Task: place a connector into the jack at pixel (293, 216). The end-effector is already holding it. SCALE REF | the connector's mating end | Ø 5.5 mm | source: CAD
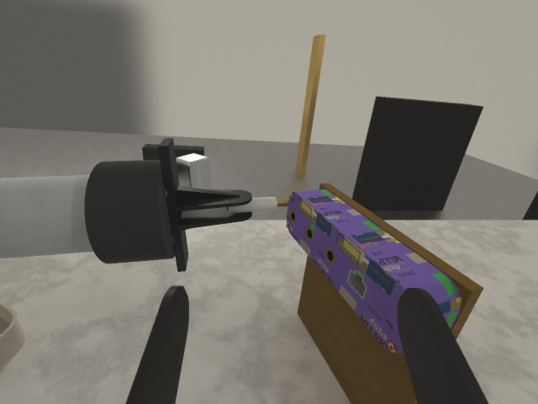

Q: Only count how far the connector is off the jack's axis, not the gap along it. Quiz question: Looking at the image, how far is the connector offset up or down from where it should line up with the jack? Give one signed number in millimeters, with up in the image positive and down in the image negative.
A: +10.7 mm

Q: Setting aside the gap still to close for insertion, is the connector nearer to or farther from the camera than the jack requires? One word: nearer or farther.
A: nearer

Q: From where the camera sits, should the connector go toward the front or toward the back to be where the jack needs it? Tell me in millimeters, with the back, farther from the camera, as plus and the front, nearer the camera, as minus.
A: +2.9 mm
